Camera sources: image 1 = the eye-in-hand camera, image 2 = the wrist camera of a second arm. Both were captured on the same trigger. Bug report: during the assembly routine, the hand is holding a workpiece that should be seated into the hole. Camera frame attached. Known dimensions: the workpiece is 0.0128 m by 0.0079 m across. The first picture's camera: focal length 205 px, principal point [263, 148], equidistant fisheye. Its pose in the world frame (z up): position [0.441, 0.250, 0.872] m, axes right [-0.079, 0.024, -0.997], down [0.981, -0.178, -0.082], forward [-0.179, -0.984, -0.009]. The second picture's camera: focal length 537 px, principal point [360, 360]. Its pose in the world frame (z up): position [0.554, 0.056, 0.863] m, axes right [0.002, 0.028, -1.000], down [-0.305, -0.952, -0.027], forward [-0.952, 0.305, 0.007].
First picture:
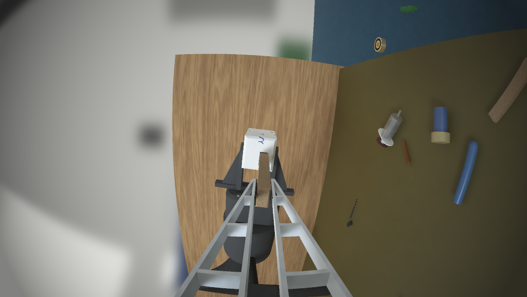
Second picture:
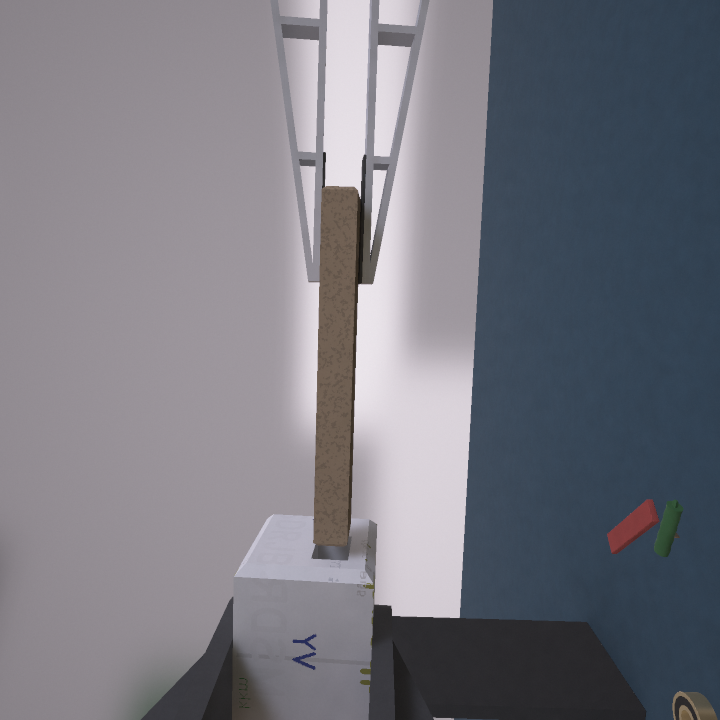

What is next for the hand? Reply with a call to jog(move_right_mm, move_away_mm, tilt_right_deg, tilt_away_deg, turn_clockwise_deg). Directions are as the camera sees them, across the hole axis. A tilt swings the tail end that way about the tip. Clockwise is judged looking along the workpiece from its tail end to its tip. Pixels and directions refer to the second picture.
jog(0.0, -0.2, 0, 0, 0)
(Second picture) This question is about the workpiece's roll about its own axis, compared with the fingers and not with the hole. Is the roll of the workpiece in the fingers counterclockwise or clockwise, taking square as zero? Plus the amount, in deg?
clockwise, 7°
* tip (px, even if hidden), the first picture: [263, 159]
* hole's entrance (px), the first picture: [263, 158]
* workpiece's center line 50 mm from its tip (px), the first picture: [263, 178]
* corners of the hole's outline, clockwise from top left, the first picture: [260, 151], [268, 152], [267, 165], [258, 164]
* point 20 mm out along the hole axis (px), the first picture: [263, 165]
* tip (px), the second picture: [332, 536]
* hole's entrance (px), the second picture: [332, 546]
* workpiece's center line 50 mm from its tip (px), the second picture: [338, 331]
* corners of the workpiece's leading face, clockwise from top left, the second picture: [323, 526], [347, 527], [343, 546], [317, 545]
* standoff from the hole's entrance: 2.7 mm
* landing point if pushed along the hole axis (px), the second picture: [332, 546]
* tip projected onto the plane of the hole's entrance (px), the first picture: [263, 158]
